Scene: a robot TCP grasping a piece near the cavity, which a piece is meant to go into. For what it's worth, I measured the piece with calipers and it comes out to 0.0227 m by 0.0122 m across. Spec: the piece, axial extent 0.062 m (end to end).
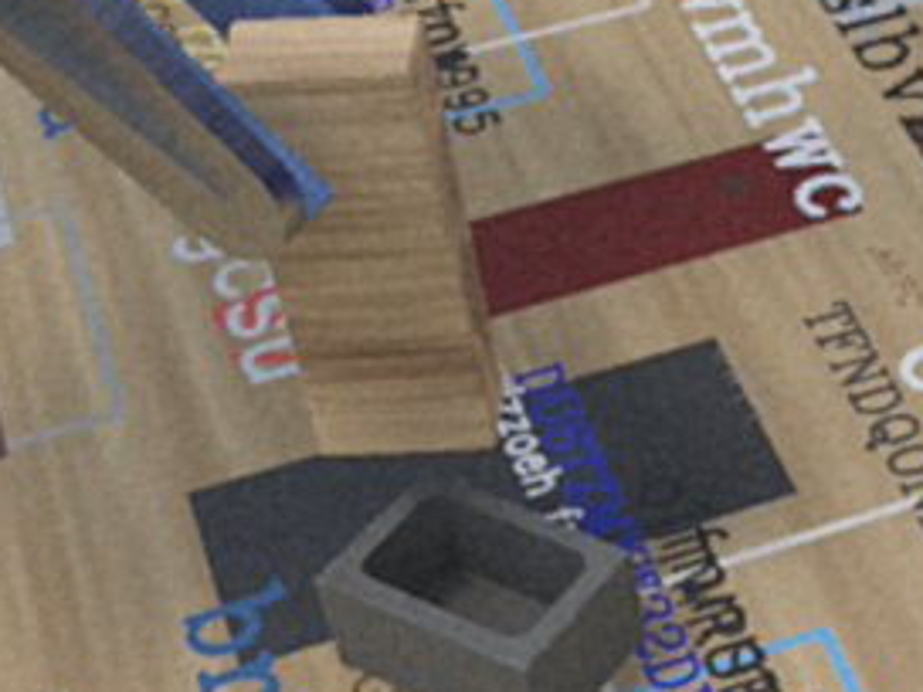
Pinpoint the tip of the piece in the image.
(415, 423)

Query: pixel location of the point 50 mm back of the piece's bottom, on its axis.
(340, 123)

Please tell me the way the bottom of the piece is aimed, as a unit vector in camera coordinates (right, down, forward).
[0.01, 0.72, 0.70]

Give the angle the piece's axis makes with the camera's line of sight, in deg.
48 degrees

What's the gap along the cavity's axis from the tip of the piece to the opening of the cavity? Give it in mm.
10.6 mm

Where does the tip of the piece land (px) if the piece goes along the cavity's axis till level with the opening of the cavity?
(429, 479)

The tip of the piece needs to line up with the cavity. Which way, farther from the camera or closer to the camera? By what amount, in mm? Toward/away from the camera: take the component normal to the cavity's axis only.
closer, 17.9 mm

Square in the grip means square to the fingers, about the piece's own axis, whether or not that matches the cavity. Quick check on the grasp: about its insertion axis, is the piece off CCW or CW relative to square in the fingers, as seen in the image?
CCW

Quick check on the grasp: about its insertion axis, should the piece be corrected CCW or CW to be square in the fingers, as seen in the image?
CW

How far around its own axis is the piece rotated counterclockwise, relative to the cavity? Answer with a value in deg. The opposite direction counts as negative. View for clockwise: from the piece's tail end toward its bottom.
32

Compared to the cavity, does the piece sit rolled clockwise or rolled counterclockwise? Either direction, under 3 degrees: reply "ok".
counterclockwise

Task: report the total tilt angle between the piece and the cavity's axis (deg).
0 degrees
